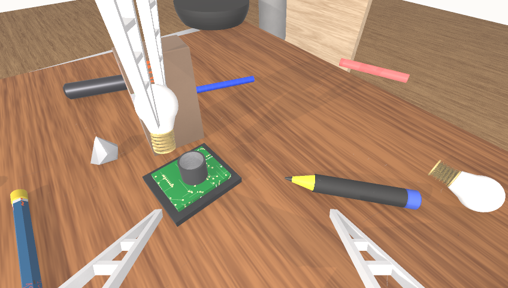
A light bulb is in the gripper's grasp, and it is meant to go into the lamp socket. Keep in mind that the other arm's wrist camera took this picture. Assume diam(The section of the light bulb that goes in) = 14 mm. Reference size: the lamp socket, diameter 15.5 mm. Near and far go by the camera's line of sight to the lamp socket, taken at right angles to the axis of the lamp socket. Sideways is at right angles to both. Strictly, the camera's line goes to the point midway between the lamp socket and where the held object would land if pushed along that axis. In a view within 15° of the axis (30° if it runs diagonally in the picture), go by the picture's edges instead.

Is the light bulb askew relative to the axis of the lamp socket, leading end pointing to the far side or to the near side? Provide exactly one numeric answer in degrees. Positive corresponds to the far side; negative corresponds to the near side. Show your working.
If it were straight, the light bulb would be seen about 47° from end-on
It's seen about 61° from end-on
Its back end leans 61 - 47 = 14° to the far side, so its leading end points to the near side
So: -14

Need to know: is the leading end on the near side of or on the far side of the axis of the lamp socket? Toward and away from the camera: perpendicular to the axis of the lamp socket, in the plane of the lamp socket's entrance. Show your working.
Leading end at (164, 148), lamp socket at (191, 160)
Gap along the axis ≈ 9.2 mm
Pushed straight in, it lands at (168, 158)
Its miss has a component of 8.2 px to the far side
Scale that way ≈ 1.1 px/mm
Offset = 8.2 / 1.1 = 7.5 mm
So: far side

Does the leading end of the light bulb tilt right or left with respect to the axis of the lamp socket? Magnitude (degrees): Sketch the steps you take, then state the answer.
Leading end at (164, 148)
30 mm back along its center line: (156, 103)
If it were straight, that would be at (152, 110)
The difference has a component of 5.8 px right
At about 1.89 px/mm, that's 5.8 / 1.89 = 3.1 mm
Its back end leans asin(3.1 / 30) = 6° that way, so its leading end points left
So: left, 6°

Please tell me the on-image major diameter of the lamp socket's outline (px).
24 px

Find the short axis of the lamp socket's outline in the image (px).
17 px

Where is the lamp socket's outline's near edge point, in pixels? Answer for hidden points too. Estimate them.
(194, 168)

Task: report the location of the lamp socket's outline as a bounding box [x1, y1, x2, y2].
[179, 151, 203, 169]

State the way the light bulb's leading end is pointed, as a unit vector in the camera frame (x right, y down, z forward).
[-0.02, 0.87, 0.49]

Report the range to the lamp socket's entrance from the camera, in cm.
16.9 cm

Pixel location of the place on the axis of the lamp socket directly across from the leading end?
(189, 150)
